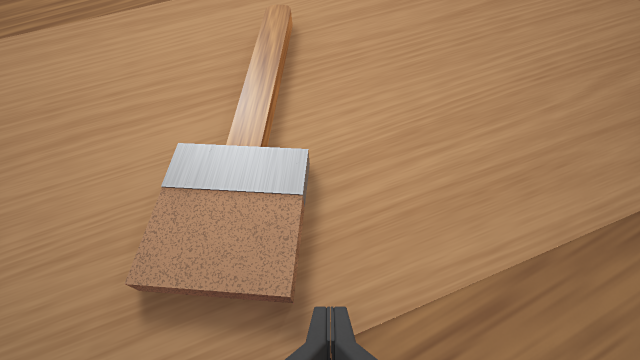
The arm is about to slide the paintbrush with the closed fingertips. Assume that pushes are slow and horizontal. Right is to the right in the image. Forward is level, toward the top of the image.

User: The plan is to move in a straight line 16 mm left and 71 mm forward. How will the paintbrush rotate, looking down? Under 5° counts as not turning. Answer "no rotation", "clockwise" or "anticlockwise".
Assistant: no rotation

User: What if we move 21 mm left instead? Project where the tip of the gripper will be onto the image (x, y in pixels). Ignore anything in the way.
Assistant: [277, 320]
